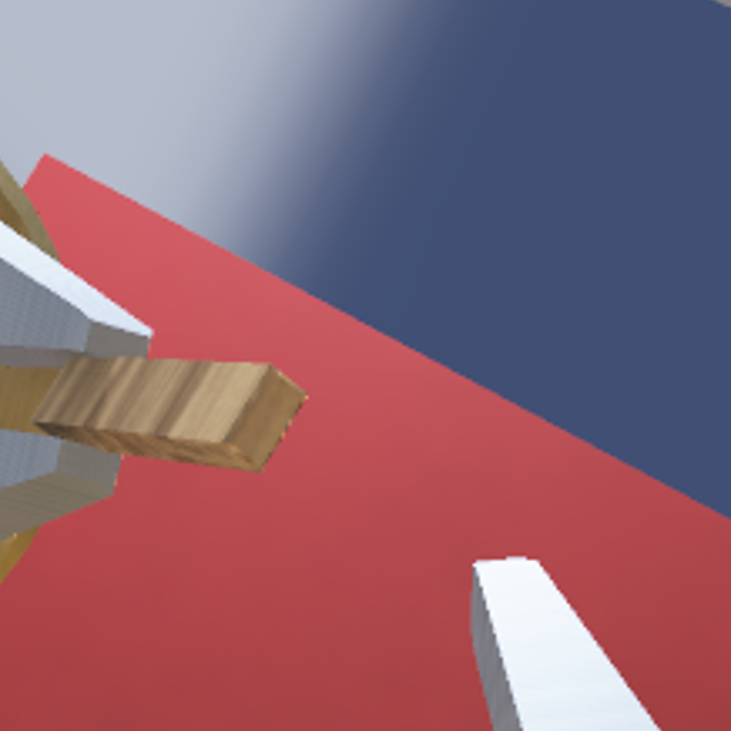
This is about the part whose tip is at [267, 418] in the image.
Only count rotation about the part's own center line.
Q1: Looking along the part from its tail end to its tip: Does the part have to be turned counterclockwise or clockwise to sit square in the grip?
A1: clockwise
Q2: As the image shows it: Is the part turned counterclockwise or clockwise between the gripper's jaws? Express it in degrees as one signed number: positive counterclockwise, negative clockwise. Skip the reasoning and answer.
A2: -20
